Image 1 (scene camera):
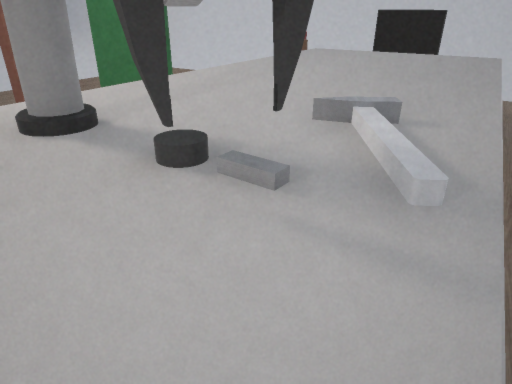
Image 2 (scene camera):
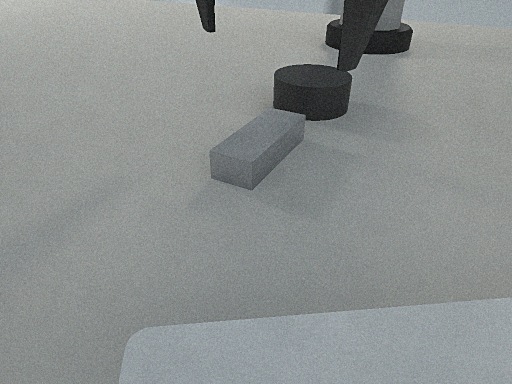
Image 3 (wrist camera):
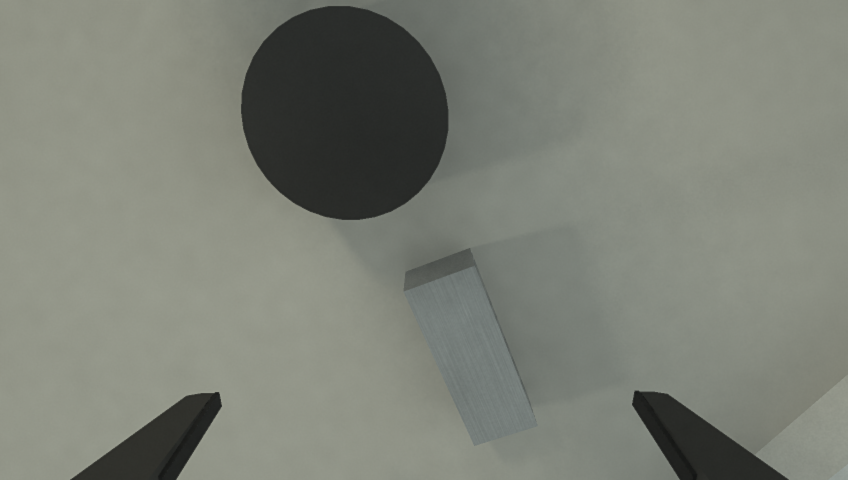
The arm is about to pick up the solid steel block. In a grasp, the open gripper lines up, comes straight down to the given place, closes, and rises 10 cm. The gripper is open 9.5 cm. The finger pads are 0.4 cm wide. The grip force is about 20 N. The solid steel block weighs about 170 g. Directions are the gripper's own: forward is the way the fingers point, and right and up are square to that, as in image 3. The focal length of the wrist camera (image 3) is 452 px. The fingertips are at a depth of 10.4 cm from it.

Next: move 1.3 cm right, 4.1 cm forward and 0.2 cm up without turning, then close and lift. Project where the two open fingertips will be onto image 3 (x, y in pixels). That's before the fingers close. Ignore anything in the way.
(318, 307) and (619, 306)

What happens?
It's held firmly, and lifts cleanly.
